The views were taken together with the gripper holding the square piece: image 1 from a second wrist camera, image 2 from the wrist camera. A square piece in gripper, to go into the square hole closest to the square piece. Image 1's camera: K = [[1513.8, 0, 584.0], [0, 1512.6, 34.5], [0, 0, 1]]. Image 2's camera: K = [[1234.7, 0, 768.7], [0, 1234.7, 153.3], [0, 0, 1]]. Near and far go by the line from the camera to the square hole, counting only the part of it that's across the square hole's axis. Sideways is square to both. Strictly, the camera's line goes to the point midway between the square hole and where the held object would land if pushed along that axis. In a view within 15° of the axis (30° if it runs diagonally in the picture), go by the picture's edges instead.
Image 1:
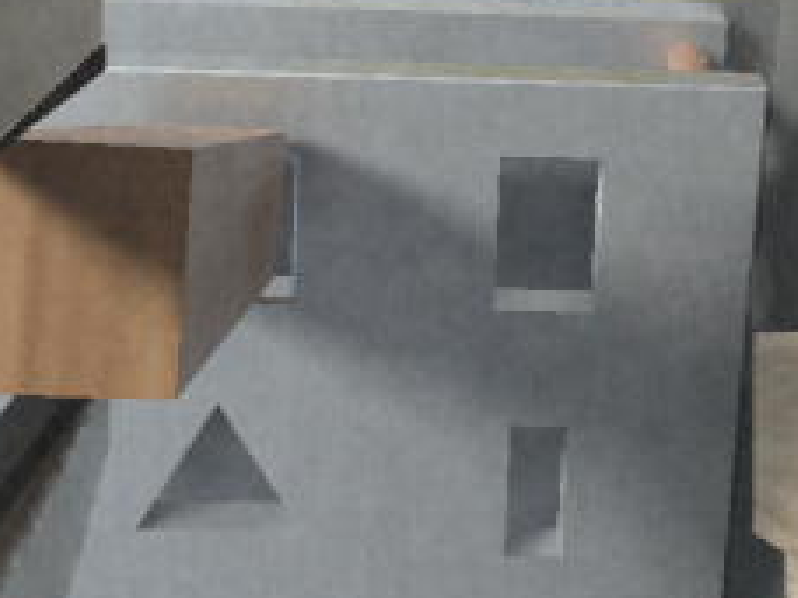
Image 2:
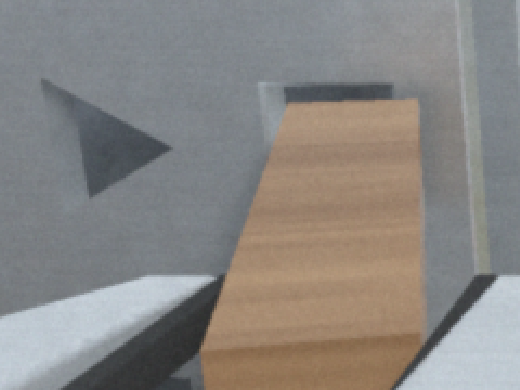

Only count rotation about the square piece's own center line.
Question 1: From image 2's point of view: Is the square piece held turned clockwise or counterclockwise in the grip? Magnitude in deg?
Clockwise, 2°
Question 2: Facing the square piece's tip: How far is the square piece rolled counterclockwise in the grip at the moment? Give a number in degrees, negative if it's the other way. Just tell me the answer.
2
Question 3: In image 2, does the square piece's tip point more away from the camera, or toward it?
Away
